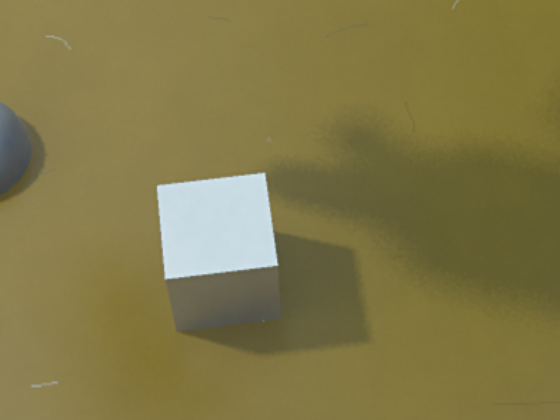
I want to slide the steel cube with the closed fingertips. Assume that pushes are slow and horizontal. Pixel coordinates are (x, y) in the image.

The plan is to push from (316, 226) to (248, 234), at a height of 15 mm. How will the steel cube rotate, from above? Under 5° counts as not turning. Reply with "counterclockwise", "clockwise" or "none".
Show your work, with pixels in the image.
In the image, it goes mostly left.
The center of mass is at (220, 253). Projected to the push's height, it's at (221, 260).
The push's line passes above the center of mass.
Pushing left, above the center of mass, turns it counterclockwise.
Answer: counterclockwise
